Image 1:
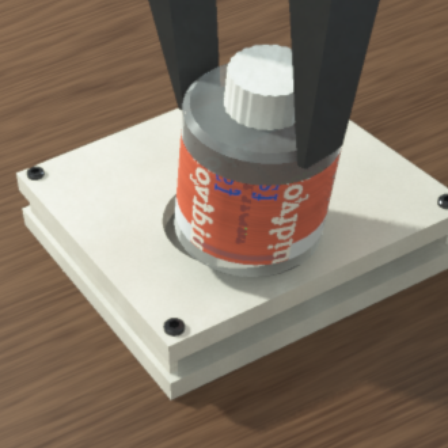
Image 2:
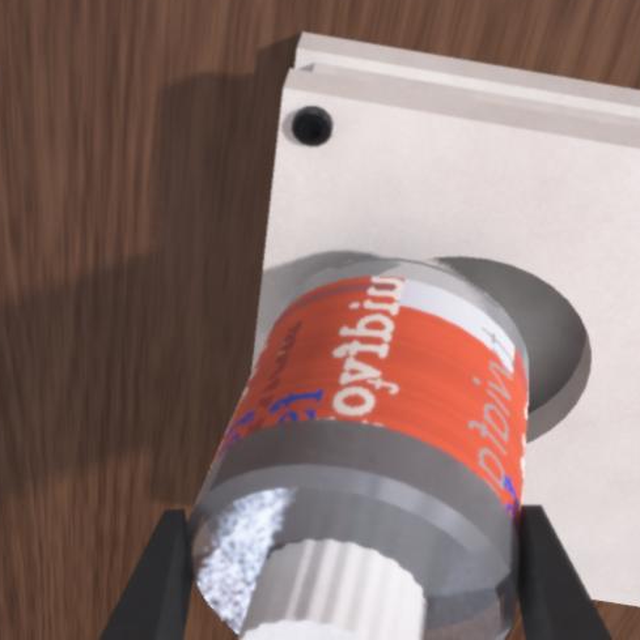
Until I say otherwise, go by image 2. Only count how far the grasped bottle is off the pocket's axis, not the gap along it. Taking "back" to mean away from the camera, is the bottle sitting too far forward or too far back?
too far forward

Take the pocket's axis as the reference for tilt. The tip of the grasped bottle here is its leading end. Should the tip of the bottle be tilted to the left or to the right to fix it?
The tip should be tilted to the left.

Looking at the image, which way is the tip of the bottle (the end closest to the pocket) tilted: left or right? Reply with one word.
right

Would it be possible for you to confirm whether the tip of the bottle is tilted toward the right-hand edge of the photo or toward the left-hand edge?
It is tilted toward the right-hand edge.

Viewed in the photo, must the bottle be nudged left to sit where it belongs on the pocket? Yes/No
No
